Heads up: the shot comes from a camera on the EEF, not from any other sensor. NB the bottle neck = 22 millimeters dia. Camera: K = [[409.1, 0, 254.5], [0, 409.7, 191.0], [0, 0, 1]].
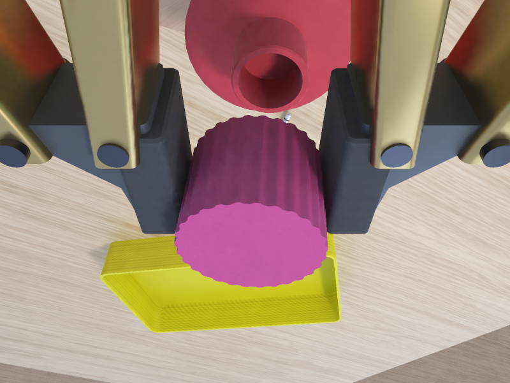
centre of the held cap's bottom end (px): (257, 166)
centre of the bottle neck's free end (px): (270, 82)
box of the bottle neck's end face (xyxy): [232, 47, 308, 112]
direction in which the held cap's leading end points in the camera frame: [0.06, -0.76, 0.65]
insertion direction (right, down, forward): [0.02, -0.75, 0.66]
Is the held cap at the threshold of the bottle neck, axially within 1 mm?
no
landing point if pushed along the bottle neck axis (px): (259, 68)
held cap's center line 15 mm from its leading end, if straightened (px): (255, 223)
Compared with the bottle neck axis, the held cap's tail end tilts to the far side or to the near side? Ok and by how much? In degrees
0°
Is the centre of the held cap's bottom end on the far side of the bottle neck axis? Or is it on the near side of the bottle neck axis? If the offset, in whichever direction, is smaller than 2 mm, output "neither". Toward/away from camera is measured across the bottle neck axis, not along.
near side
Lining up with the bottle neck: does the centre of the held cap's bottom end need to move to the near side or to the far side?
far side
